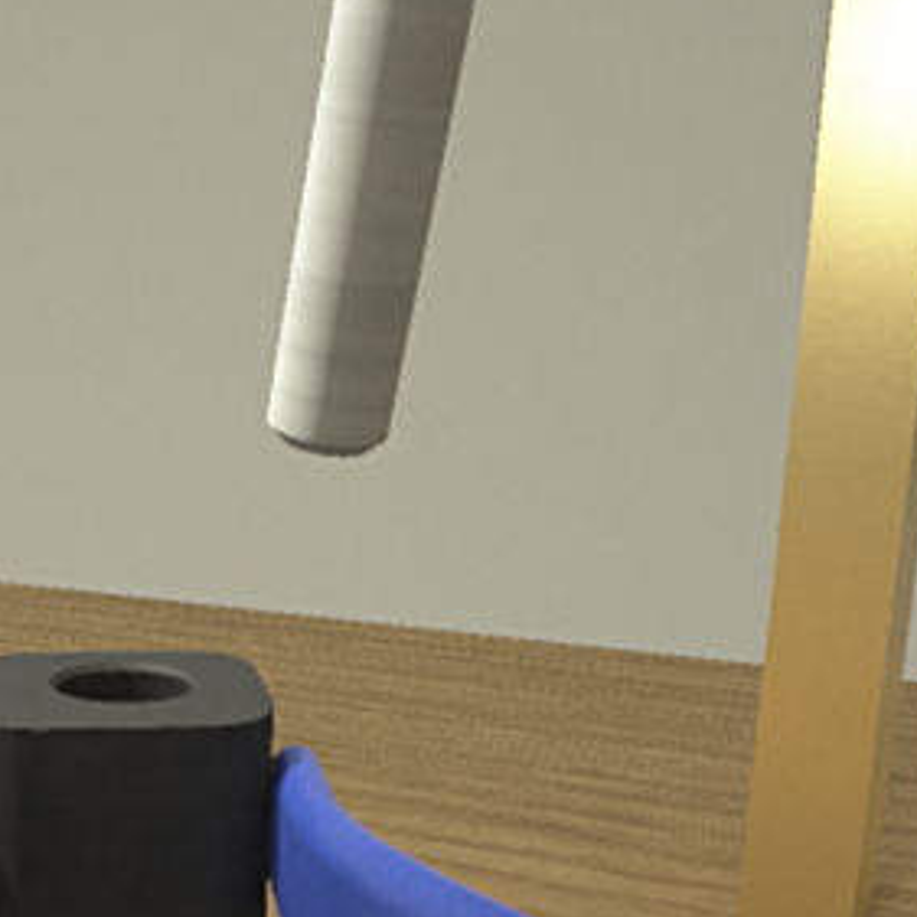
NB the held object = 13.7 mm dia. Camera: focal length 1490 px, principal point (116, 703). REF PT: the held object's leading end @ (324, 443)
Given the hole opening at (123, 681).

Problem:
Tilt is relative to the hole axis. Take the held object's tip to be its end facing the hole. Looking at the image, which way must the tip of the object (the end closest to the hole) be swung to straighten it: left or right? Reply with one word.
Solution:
right

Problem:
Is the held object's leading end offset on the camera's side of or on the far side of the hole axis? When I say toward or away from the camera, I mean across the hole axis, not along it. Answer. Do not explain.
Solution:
far side

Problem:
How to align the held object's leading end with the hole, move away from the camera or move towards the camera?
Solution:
towards

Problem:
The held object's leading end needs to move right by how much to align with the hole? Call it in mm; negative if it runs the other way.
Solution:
-21.1

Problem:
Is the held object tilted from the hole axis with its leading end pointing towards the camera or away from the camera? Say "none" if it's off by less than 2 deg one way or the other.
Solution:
away

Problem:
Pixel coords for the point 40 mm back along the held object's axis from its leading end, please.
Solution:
(393, 65)

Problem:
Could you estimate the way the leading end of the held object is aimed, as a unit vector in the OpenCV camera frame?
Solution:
[-0.11, 0.88, 0.46]

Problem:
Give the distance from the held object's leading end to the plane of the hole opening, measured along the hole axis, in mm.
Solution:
21.7 mm

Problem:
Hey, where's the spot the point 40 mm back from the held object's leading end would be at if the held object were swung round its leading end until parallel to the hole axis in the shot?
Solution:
(340, 63)

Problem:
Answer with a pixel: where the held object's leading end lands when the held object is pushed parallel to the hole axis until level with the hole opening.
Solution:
(316, 628)

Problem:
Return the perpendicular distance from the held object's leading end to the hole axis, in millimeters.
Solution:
32.4 mm

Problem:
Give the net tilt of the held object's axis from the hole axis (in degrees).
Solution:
12 deg
